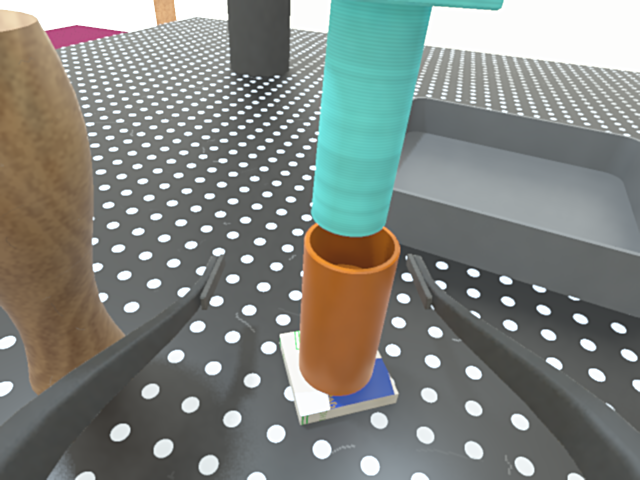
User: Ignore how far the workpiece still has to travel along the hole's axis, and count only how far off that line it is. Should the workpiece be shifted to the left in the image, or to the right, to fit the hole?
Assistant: It should be shifted to the right.
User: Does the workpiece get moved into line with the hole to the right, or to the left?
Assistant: right
